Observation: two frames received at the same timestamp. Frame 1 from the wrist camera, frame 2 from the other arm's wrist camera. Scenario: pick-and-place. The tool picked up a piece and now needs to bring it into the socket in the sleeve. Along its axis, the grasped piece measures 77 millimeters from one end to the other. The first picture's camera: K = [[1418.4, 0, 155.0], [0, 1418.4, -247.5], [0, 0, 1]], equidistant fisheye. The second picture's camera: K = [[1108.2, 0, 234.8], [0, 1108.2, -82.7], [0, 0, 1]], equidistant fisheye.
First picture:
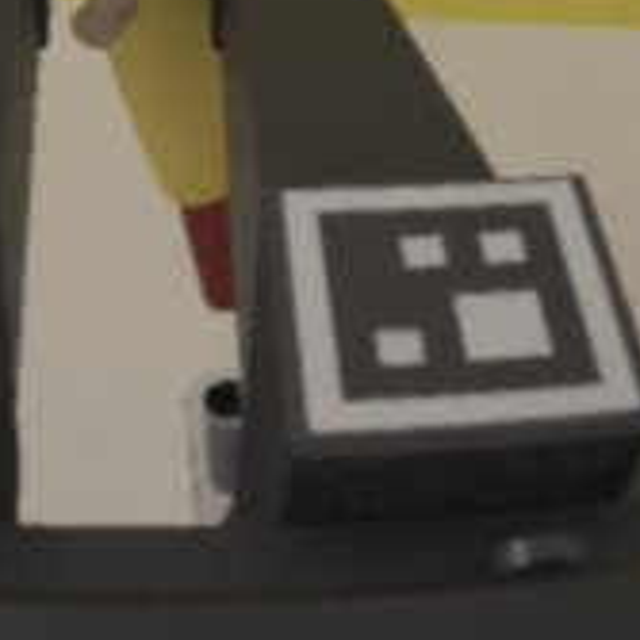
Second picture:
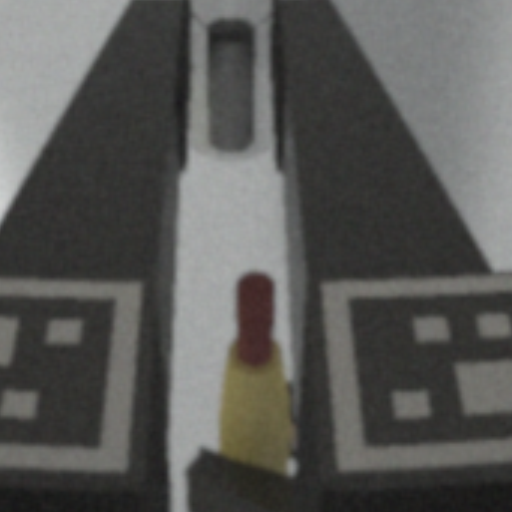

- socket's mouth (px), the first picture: (227, 398)
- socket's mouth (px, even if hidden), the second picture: (231, 139)
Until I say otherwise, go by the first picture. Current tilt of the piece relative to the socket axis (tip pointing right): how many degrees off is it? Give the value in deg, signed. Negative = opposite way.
8
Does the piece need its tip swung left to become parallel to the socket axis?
yes
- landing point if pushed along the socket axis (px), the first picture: (238, 425)
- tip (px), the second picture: (255, 285)
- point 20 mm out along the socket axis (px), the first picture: (219, 274)
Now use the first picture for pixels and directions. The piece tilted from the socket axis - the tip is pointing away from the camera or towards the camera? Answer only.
towards
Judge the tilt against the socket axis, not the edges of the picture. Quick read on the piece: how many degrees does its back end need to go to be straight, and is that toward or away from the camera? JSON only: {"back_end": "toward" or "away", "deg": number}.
{"back_end": "toward", "deg": 4}
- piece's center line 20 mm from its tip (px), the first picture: (189, 137)
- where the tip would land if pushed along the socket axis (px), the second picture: (257, 152)
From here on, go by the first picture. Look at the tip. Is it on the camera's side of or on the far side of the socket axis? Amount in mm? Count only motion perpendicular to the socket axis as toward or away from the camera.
4 mm to the camera's side
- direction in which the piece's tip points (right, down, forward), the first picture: [0.21, 0.91, 0.35]
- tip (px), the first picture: (229, 295)
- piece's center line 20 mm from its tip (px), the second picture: (254, 372)
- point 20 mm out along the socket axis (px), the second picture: (231, 265)
